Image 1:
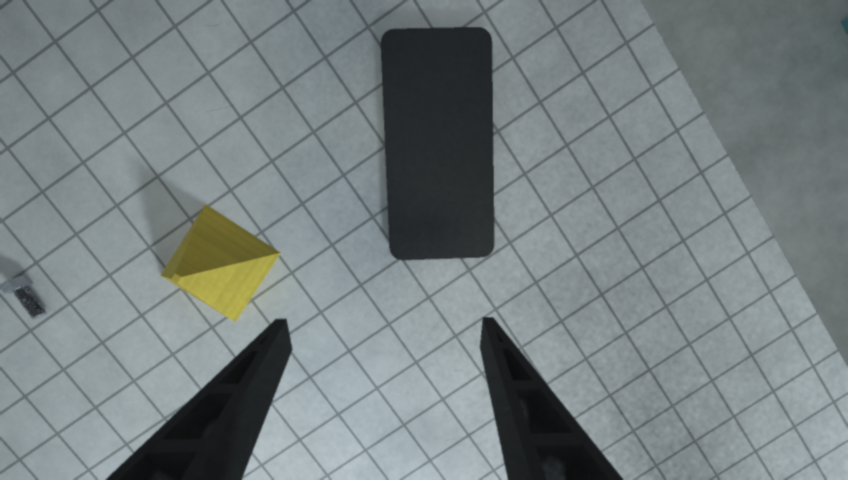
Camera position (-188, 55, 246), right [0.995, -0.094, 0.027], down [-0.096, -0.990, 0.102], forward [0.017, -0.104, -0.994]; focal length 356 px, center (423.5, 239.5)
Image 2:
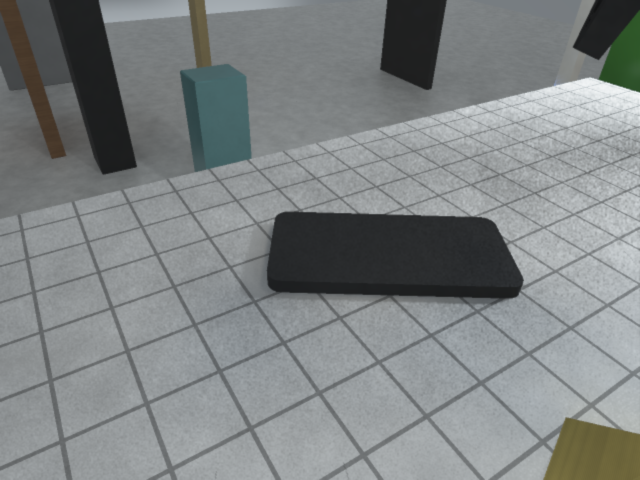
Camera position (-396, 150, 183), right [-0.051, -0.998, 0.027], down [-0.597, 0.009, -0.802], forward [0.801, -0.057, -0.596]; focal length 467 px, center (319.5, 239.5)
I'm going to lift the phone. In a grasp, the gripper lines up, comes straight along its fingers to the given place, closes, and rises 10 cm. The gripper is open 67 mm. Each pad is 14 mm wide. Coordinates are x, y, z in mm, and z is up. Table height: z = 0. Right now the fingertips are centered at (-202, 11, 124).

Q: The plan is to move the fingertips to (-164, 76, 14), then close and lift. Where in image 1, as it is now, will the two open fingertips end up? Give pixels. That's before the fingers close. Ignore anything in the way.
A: (396, 166) and (500, 167)

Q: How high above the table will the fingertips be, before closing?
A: 14 mm

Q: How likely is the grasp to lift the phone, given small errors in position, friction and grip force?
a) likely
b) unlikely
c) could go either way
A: b

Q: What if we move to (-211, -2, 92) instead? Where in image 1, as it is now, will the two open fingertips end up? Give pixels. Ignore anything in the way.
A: (299, 337) and (450, 336)

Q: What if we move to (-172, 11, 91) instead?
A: (385, 300) and (535, 299)

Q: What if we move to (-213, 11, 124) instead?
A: (258, 338) and (449, 336)

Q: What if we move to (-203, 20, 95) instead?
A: (310, 290) and (466, 289)
